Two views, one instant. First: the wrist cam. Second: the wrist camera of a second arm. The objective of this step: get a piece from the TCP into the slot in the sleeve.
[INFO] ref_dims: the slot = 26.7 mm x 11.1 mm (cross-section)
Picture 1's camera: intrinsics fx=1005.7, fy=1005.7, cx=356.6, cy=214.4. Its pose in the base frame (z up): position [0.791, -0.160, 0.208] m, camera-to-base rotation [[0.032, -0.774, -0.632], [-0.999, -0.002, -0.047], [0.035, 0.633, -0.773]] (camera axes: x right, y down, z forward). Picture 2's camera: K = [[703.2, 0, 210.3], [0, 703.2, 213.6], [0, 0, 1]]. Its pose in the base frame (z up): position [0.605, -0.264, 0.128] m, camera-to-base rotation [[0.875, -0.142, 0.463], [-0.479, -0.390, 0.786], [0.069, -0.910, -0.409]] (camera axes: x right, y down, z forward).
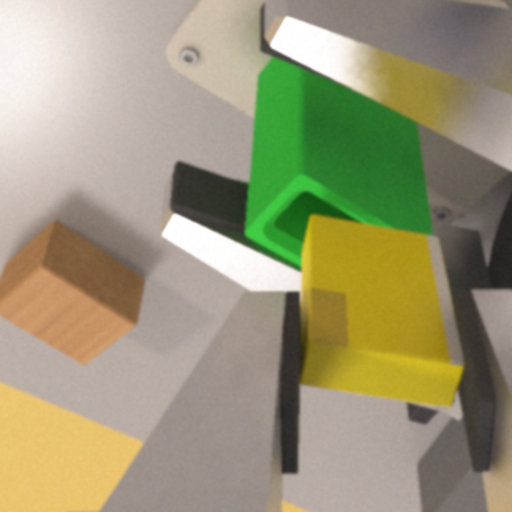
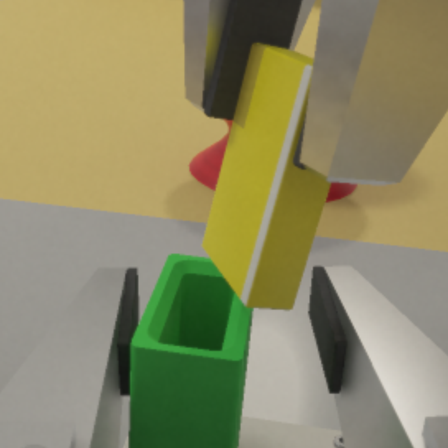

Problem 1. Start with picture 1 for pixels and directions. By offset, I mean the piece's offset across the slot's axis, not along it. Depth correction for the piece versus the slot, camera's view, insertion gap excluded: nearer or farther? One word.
farther

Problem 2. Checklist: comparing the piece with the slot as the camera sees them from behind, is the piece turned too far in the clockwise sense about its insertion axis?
No

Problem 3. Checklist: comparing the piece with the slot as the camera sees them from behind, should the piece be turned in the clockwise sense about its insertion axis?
Yes

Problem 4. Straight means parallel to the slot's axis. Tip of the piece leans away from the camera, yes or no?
Yes

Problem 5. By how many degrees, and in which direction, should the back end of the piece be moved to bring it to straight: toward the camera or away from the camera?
11°, away from the camera

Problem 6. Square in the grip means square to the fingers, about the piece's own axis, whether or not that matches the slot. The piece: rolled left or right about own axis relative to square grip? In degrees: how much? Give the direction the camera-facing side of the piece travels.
right, 12°

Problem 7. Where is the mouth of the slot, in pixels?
(342, 245)

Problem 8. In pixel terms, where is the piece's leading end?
(370, 245)

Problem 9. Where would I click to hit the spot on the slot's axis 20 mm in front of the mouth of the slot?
(344, 317)

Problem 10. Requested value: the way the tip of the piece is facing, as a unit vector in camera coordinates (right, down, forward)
[-0.03, -0.47, 0.88]

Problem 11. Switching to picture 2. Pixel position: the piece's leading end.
(243, 277)

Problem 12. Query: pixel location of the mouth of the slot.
(201, 300)

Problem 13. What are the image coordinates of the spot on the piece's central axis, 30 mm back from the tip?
(287, 116)

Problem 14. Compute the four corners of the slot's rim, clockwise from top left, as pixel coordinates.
(184, 263), (238, 270), (221, 345), (157, 336)

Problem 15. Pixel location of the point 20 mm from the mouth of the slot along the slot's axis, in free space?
(208, 201)

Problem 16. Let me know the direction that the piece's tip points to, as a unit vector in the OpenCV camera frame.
[-0.23, 0.92, 0.31]

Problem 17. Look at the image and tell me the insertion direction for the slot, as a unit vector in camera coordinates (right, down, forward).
[-0.07, 0.91, 0.41]

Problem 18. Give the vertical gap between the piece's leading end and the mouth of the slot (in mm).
6 mm

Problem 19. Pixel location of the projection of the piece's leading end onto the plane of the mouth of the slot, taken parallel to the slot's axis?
(240, 307)

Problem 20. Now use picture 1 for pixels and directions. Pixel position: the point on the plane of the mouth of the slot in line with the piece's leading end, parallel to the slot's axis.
(368, 223)

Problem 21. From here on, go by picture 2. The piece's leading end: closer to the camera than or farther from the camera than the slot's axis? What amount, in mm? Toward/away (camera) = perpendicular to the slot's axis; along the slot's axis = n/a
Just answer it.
closer, 1 mm

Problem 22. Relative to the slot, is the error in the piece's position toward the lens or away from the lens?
Toward the lens
